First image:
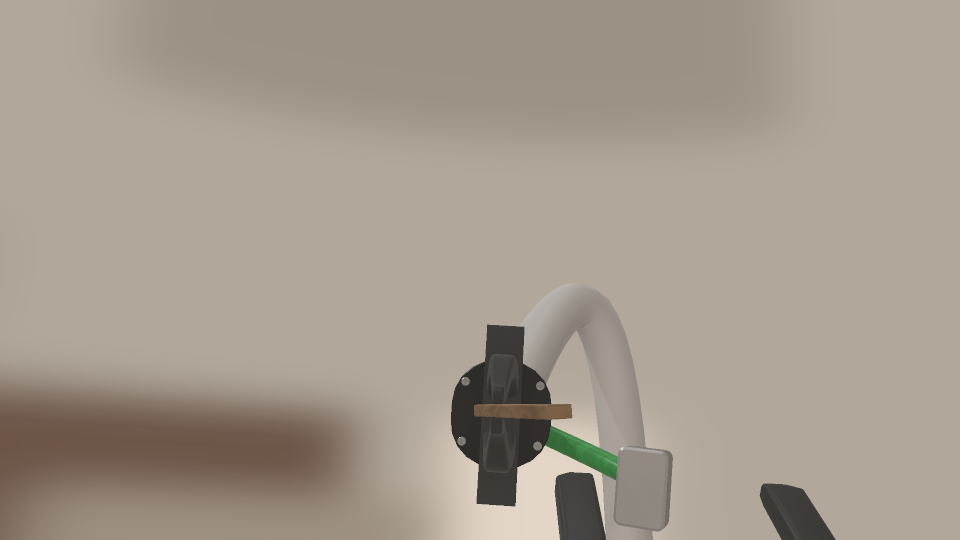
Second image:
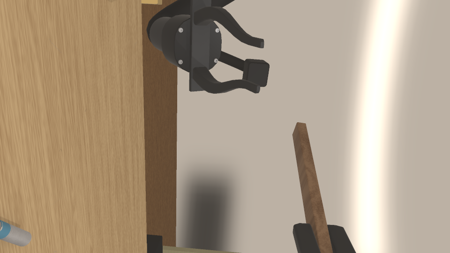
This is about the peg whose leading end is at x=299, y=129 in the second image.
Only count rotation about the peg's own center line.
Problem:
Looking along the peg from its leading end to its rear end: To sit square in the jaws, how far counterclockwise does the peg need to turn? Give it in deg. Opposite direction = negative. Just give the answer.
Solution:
-7
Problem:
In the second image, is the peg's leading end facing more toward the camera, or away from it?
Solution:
Away
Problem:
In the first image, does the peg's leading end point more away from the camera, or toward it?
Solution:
Toward
